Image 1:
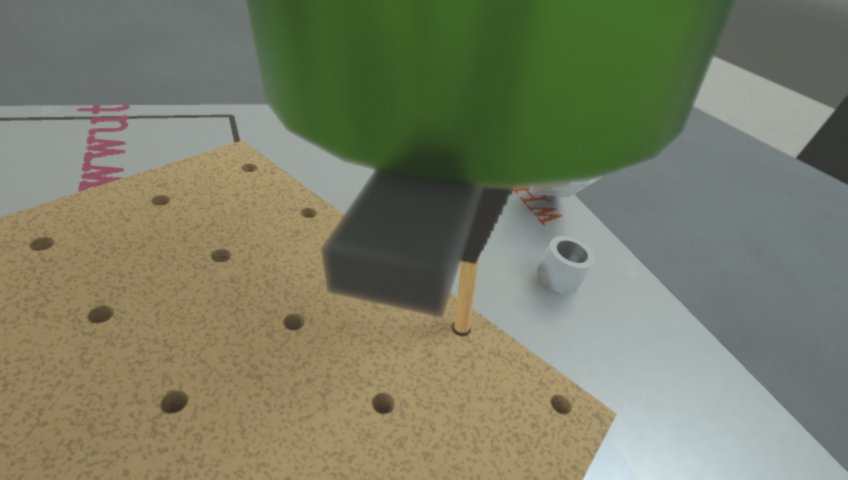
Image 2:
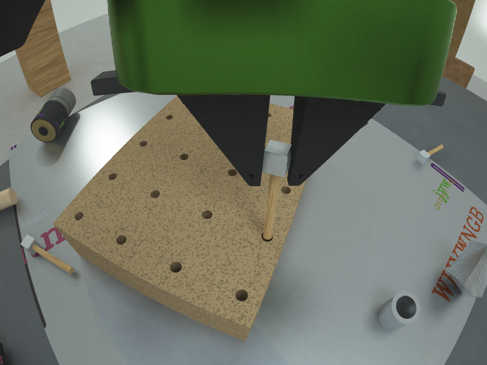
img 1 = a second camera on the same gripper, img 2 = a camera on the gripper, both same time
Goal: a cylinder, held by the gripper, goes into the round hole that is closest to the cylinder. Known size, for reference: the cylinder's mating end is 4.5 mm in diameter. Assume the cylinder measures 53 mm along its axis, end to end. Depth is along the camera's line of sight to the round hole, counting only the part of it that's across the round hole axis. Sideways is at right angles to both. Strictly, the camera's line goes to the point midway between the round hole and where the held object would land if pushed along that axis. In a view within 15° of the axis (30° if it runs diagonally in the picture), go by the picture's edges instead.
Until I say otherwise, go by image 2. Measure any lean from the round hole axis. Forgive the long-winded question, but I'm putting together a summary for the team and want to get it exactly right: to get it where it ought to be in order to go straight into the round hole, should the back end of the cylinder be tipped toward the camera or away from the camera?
Toward
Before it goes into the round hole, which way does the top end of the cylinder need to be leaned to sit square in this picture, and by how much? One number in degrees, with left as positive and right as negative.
-3°
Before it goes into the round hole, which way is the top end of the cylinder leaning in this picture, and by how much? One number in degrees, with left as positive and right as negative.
3°
